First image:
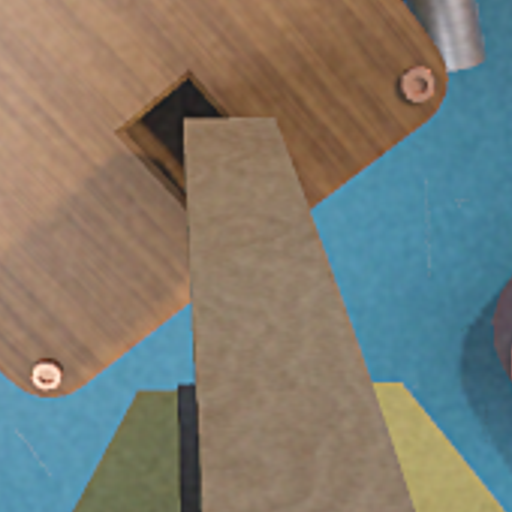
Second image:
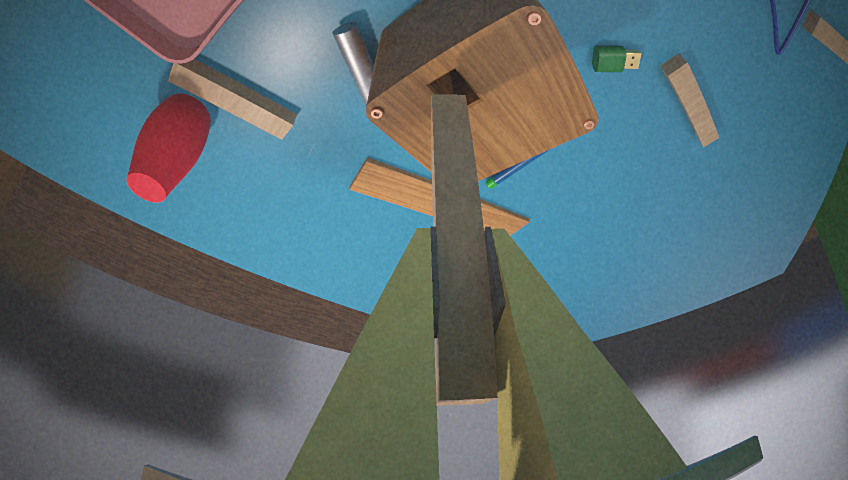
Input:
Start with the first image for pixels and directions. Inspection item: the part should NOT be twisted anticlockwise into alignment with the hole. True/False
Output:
False
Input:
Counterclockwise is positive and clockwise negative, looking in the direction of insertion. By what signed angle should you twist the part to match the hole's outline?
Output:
+38°
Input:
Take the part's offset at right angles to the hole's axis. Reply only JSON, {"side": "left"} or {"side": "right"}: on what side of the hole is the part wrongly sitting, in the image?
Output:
{"side": "right"}
